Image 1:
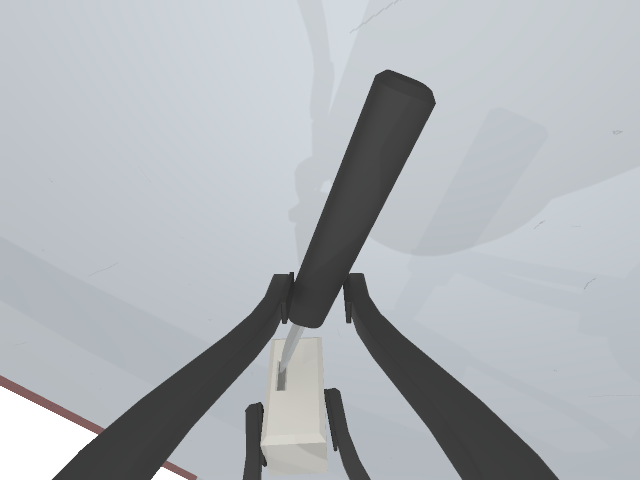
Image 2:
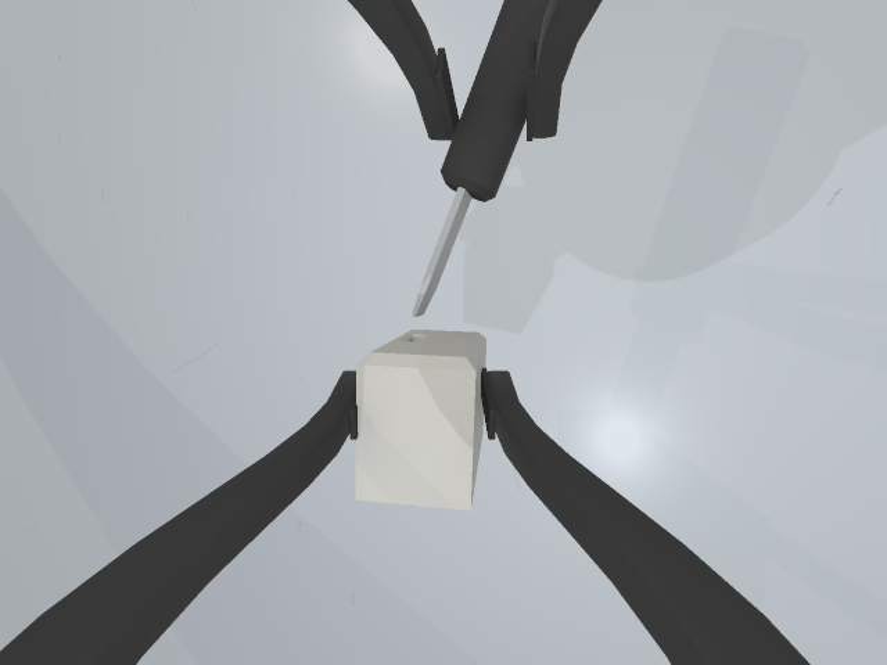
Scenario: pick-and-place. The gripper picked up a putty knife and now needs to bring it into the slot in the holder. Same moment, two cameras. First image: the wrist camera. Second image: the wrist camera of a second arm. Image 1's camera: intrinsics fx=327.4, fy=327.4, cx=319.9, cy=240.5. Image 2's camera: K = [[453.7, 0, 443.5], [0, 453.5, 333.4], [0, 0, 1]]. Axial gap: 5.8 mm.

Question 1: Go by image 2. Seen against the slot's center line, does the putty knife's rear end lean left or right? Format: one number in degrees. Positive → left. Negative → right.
-20
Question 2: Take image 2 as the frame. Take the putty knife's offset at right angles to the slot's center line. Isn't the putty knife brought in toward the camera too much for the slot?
No
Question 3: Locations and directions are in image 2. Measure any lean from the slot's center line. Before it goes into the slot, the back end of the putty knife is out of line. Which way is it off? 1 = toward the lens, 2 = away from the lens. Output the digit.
1
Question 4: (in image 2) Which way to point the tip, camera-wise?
Toward the camera.
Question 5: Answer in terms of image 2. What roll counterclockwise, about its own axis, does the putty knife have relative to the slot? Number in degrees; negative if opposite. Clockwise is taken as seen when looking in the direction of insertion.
-3
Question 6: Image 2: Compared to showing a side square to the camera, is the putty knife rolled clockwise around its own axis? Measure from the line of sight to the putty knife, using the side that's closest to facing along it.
Yes
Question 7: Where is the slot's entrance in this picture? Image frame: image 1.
(281, 374)
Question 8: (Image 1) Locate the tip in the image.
(281, 362)
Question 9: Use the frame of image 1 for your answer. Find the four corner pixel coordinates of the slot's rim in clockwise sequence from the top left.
(279, 360), (286, 360), (284, 389), (276, 389)
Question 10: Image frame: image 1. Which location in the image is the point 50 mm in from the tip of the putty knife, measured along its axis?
(317, 282)
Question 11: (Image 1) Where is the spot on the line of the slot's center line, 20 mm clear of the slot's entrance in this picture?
(276, 346)
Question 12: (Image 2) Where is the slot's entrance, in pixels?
(414, 337)
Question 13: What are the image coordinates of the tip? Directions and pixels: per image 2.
(418, 315)
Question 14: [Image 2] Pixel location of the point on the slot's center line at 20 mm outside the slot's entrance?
(415, 260)
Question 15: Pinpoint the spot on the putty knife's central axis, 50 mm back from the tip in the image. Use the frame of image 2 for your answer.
(490, 127)
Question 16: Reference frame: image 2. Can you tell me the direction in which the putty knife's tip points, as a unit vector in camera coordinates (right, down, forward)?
[-0.37, 0.91, 0.18]
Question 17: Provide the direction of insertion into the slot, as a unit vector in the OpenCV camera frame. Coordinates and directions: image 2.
[-0.03, 0.99, 0.13]
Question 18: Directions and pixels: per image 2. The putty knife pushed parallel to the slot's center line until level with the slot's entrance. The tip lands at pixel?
(417, 336)
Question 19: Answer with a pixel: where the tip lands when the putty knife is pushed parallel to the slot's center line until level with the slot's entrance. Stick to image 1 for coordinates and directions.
(283, 370)
